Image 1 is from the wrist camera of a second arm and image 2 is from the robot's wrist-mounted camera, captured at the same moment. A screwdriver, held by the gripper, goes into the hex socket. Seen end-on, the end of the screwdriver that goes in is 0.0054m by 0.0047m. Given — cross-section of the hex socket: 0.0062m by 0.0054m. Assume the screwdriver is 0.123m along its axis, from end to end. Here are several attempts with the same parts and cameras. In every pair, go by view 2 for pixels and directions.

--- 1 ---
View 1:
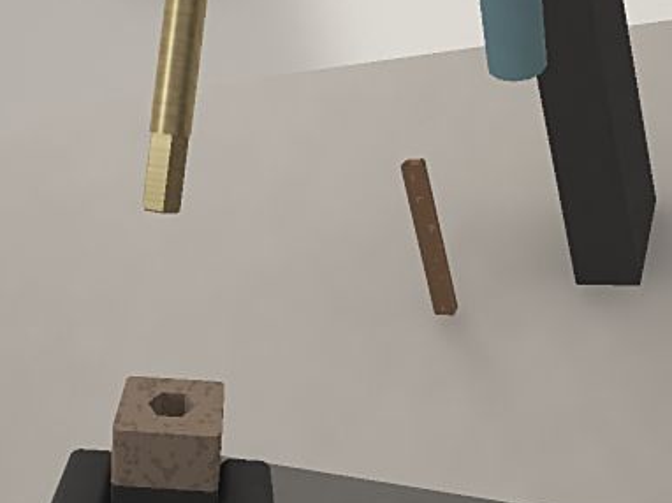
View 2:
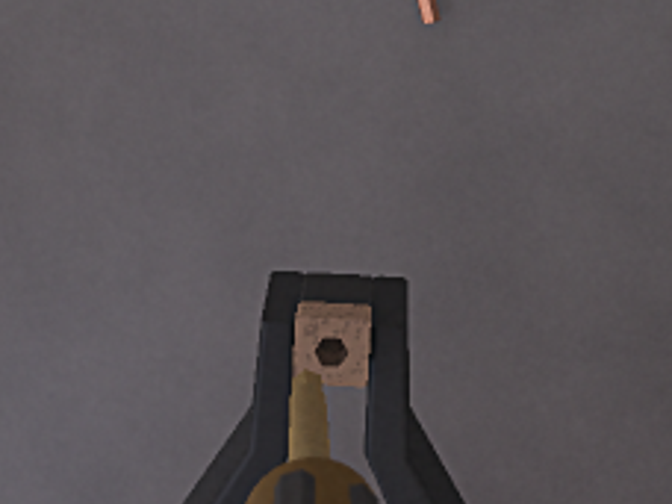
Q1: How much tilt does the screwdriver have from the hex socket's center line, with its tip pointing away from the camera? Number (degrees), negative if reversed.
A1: 11.3

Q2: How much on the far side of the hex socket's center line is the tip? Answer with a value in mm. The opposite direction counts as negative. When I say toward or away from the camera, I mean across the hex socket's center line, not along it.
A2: -4.3
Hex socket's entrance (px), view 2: [331, 352]

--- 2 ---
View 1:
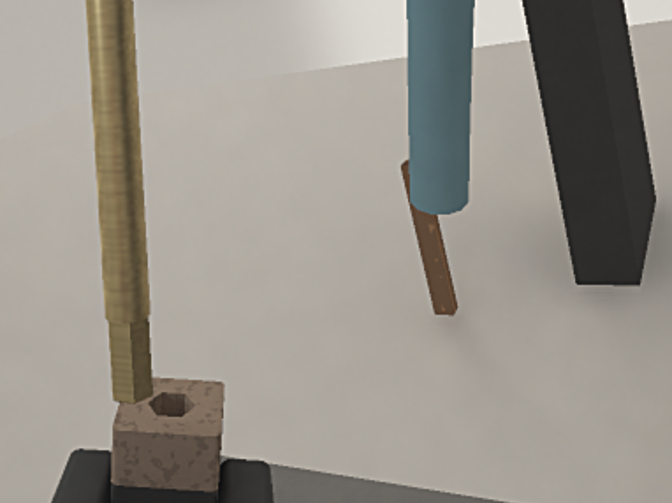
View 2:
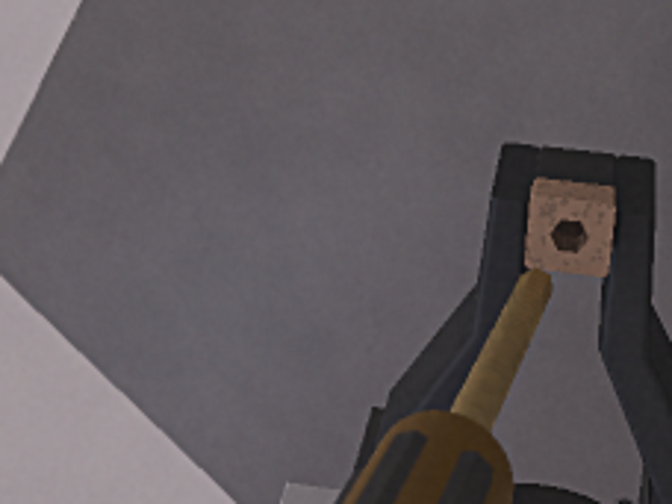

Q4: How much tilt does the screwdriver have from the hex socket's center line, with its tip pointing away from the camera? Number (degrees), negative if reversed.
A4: 5.4

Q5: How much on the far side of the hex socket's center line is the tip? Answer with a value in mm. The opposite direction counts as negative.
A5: 6.5
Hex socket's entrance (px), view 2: [569, 236]

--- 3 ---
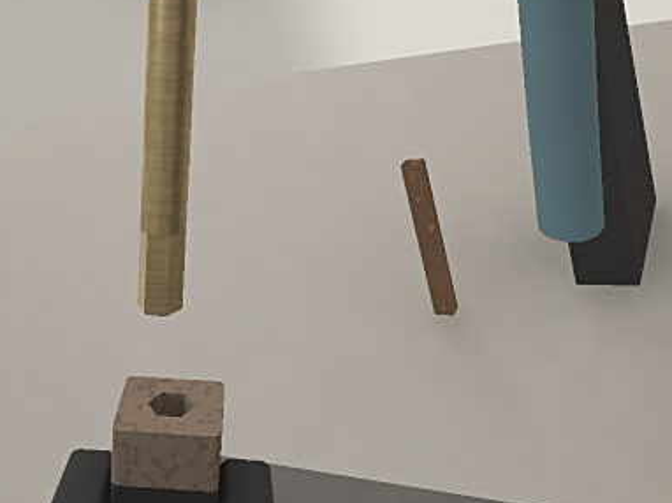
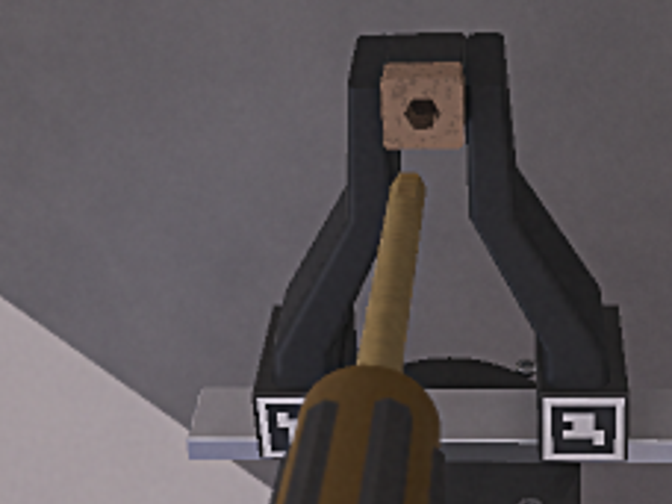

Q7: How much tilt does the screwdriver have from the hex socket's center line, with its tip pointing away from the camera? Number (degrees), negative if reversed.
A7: 1.6

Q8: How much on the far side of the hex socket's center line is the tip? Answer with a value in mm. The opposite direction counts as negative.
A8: 5.8
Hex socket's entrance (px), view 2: [422, 113]
